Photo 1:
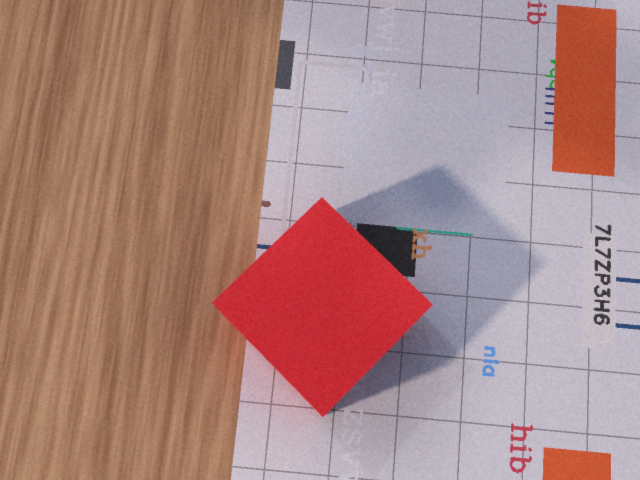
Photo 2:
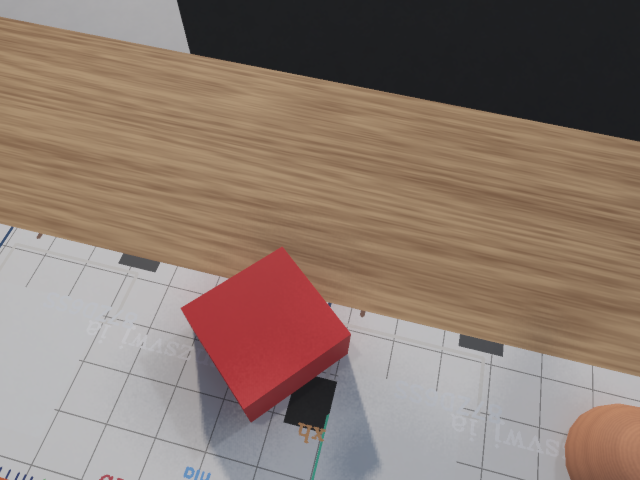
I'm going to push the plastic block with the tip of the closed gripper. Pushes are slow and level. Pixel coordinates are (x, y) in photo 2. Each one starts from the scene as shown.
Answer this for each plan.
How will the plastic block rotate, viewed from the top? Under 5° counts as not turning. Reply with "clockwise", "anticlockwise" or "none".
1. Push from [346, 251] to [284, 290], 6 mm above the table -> anticlockwise
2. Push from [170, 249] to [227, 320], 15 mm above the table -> anticlockwise
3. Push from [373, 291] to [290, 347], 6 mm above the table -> clockwise
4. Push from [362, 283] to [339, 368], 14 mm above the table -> clockwise
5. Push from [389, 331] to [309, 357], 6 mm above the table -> clockwise
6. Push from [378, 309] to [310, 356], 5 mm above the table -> clockwise
